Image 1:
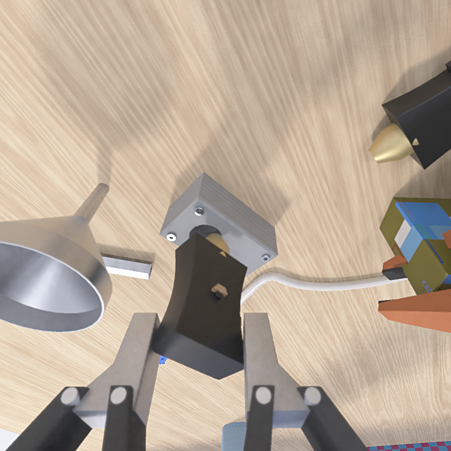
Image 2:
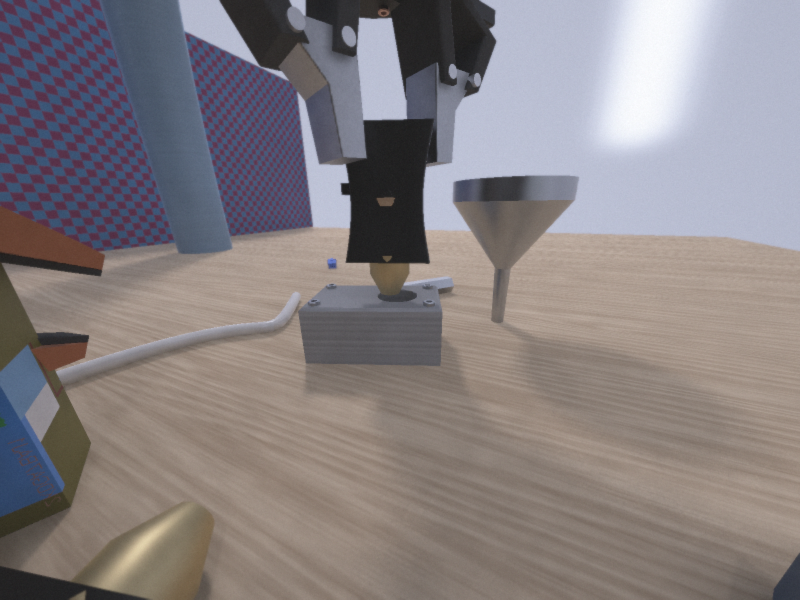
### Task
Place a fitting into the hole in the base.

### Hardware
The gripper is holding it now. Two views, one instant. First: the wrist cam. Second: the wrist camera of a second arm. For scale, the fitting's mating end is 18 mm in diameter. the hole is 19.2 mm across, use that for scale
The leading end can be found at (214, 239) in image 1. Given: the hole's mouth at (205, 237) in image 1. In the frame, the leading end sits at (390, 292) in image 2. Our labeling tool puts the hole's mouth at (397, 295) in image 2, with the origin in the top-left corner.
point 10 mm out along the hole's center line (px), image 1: (203, 249)
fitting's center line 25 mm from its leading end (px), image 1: (210, 273)
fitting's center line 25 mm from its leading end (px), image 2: (389, 237)
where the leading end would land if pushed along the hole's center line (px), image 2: (390, 298)
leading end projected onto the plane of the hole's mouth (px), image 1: (215, 235)

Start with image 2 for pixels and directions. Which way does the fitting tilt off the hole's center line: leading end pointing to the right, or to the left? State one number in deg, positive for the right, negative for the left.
-1

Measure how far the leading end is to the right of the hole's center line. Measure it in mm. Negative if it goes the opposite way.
-3.4

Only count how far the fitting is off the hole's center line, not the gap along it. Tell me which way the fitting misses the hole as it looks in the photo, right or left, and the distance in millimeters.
Left, 3.4 millimeters

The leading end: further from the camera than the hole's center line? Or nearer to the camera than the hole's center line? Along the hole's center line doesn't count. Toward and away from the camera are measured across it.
nearer
